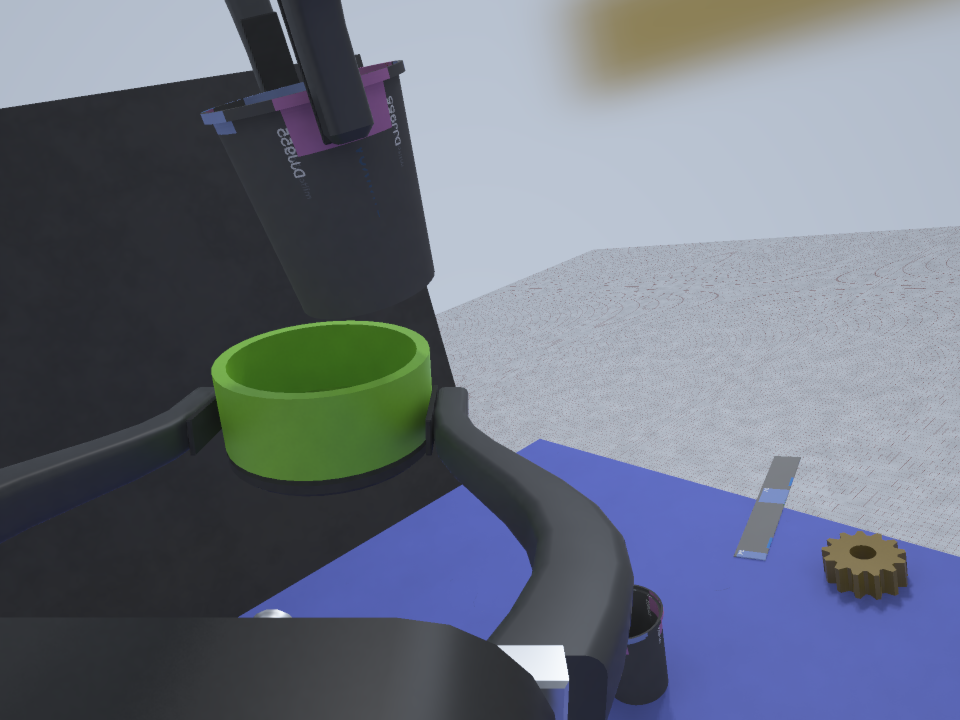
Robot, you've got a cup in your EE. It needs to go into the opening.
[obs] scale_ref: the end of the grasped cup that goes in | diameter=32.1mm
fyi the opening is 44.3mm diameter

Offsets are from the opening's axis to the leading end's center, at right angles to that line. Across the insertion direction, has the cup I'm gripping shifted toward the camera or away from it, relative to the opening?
It has shifted away from the camera.

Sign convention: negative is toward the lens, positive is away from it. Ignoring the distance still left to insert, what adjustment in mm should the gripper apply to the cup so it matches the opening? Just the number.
-2.9

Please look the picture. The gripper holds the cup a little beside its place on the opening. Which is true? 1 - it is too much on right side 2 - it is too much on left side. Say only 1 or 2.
1

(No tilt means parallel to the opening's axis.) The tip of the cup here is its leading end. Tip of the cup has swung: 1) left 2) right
2

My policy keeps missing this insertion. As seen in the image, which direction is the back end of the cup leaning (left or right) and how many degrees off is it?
Left, 12 degrees

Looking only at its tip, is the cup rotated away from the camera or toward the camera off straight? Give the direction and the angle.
Away from the camera, 4°

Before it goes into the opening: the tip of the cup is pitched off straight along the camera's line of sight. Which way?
Away from the lens

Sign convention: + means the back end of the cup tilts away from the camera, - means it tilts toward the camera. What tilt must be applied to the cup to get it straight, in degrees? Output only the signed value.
+4
